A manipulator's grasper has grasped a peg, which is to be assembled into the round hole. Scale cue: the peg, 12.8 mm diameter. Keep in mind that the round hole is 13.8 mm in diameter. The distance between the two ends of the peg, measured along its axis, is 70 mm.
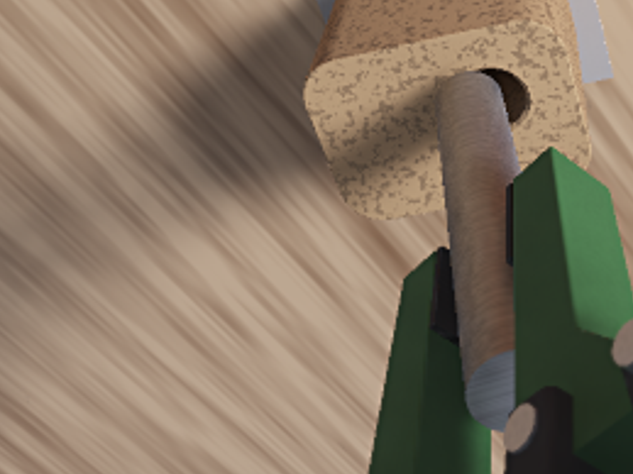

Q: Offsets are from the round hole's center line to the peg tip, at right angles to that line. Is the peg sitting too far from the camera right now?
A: No

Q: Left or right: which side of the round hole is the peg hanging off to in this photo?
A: left

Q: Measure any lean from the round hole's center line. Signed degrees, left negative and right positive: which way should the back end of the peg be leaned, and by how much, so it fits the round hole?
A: -7°

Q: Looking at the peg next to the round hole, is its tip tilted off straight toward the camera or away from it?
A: Its tip is tilted off away from the camera.

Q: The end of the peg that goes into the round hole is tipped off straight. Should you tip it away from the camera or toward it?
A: toward
